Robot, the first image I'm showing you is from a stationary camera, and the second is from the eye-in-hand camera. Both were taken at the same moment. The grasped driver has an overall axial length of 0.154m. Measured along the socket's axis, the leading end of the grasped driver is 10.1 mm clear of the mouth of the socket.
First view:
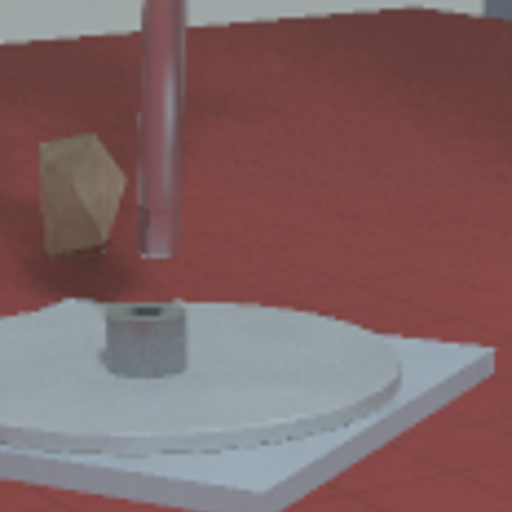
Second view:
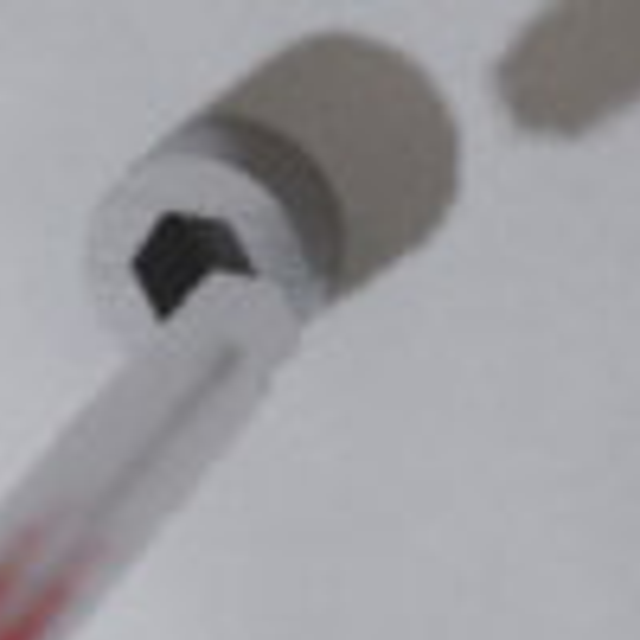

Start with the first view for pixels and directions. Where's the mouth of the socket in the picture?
[145, 311]

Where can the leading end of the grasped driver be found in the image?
[158, 253]

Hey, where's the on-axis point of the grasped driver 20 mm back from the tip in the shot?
[161, 153]

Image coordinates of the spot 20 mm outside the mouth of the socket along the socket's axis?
[143, 208]

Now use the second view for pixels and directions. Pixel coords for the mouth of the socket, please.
[195, 274]

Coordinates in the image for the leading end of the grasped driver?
[245, 326]

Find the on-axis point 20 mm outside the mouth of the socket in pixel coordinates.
[114, 360]

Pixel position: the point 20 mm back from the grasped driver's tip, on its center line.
[144, 443]

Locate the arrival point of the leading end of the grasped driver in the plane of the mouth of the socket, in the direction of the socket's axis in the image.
[282, 284]

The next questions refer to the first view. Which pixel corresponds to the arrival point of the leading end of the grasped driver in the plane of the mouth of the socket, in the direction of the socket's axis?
[160, 304]

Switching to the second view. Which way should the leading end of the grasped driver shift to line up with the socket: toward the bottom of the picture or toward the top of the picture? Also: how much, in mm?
0 mm

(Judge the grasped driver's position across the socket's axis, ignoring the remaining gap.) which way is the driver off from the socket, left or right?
right

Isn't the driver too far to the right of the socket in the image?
Yes

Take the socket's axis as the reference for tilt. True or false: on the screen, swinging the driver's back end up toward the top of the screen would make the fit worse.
False

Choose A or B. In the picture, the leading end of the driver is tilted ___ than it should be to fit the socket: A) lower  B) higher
B

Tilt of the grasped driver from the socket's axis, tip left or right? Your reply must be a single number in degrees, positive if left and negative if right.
-4
